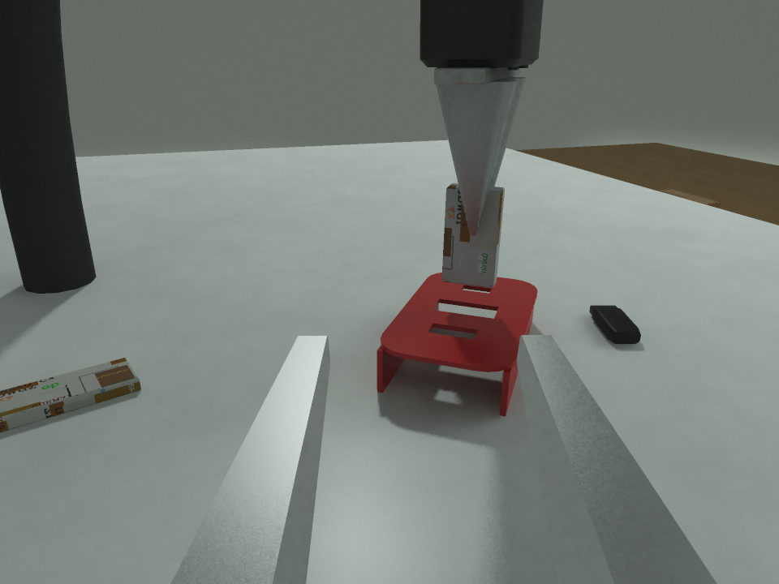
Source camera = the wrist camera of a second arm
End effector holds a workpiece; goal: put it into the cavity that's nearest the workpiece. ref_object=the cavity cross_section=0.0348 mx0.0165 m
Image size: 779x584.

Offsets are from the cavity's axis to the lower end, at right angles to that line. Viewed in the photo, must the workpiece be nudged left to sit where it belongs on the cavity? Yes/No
Yes
